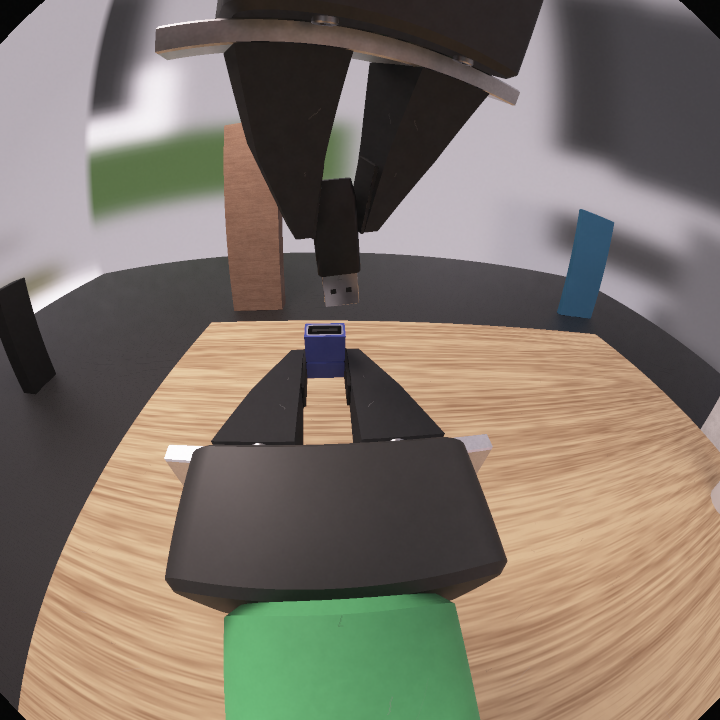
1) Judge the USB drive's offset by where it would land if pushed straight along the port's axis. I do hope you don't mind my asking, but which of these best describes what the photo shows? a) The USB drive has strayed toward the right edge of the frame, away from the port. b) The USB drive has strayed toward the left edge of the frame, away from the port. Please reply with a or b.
a
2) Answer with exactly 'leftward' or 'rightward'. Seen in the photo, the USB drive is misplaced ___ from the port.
rightward
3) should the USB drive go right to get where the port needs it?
no
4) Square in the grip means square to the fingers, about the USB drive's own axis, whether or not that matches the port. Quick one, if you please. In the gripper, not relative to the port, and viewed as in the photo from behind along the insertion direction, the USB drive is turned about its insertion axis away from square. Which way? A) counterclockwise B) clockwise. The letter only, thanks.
B
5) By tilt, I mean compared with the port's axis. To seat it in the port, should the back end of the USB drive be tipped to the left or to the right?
right
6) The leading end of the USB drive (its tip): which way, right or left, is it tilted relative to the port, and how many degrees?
Right, 7°
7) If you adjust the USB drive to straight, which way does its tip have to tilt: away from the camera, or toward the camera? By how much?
Away from the camera, 9 degrees
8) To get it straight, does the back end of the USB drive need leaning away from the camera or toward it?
Toward the camera
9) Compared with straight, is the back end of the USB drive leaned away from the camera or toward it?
Away from the camera
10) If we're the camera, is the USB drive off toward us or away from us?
away from us
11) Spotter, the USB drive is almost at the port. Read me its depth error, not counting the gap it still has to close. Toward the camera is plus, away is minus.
-1 mm
